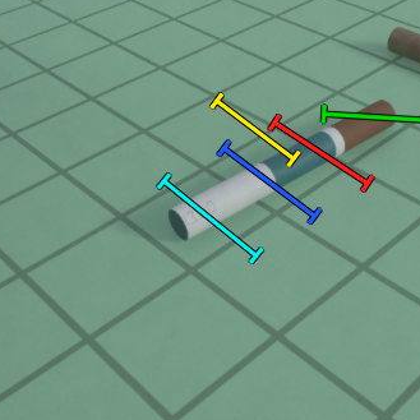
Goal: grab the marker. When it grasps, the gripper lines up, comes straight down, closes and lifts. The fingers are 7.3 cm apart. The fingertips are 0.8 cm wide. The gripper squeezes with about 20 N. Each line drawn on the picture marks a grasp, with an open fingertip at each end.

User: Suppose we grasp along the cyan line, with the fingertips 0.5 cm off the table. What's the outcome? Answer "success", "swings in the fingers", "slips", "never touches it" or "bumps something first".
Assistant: success
